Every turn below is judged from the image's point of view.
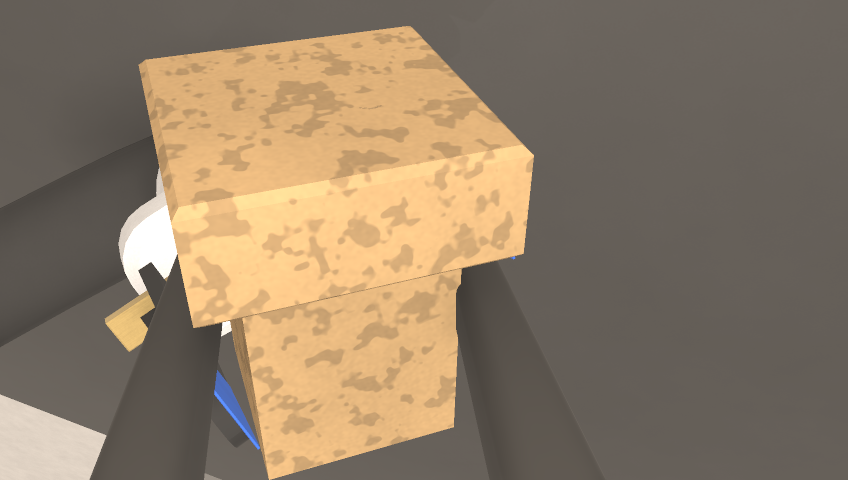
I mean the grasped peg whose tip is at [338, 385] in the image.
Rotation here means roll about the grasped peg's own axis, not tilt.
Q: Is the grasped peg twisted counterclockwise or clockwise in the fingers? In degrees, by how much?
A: 14° counterclockwise
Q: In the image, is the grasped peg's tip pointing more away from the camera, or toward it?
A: away
